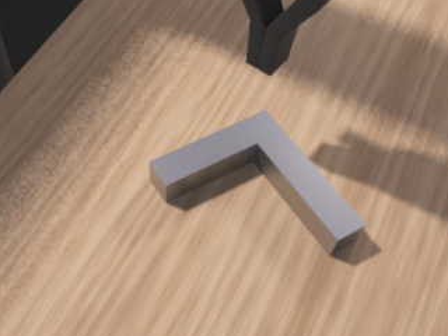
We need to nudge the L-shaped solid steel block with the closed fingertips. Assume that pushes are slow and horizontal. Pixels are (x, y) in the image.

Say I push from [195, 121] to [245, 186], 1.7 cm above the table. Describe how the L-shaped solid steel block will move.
It slides, and turns counterclockwise by about 30° (seen from above).
